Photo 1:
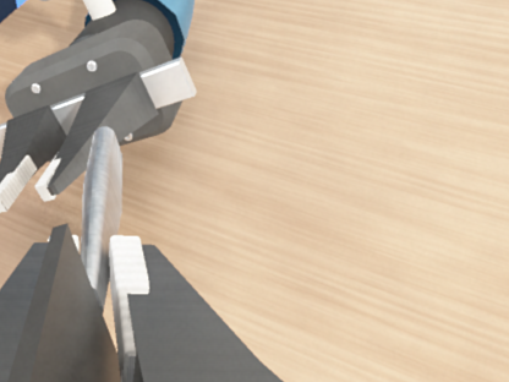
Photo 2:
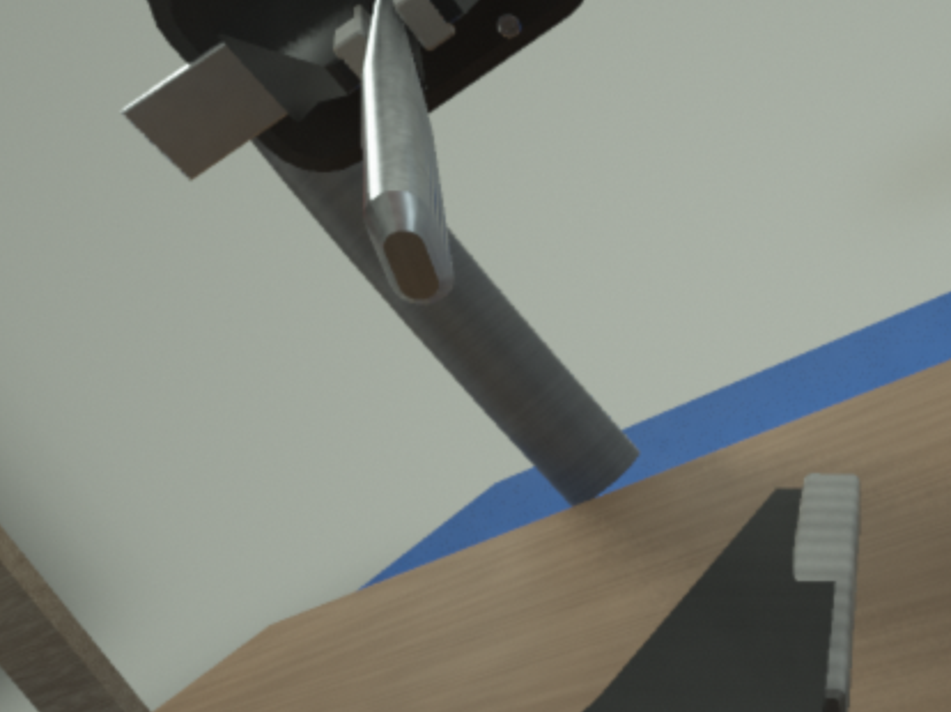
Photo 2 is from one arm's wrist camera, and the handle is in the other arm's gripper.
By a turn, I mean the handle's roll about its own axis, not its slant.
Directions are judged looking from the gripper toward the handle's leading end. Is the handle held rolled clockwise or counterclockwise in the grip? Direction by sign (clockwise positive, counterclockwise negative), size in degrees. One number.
-21.0
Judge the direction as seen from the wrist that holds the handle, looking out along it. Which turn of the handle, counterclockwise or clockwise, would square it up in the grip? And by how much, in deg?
clockwise, 21.0°
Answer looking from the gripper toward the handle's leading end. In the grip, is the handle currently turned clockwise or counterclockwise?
counterclockwise
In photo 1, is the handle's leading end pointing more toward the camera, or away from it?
away
